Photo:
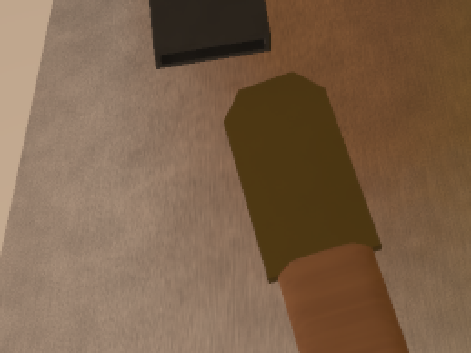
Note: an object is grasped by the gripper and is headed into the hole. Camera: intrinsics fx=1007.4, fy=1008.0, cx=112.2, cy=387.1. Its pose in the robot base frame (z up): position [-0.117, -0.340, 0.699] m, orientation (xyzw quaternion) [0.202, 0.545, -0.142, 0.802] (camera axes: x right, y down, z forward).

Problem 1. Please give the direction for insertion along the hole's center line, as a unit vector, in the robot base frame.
[0.00, -1.00, 0.05]
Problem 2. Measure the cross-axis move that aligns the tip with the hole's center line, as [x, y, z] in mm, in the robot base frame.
[-3.2, 0.6, 10.1]
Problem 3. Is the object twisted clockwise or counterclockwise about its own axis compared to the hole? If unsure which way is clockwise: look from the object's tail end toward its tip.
Counterclockwise
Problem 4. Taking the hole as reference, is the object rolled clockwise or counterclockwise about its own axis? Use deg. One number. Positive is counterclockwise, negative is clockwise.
8.1
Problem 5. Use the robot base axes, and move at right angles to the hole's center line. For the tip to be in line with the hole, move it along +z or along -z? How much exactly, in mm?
+z, 10.1 mm
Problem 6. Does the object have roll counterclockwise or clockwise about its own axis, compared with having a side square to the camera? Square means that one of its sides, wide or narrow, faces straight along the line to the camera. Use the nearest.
Clockwise
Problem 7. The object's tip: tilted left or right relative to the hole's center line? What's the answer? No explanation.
Left
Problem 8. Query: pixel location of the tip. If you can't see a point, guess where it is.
[265, 82]
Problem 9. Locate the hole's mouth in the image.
[212, 51]
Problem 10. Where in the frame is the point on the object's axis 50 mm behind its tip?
[323, 262]
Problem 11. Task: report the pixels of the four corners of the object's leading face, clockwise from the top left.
[238, 89], [292, 71], [293, 74], [239, 92]
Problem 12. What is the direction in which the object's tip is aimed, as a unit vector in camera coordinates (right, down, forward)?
[-0.15, -0.85, 0.51]
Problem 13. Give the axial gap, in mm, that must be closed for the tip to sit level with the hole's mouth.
10.6 mm
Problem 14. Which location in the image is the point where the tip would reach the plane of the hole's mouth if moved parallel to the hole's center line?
[260, 47]
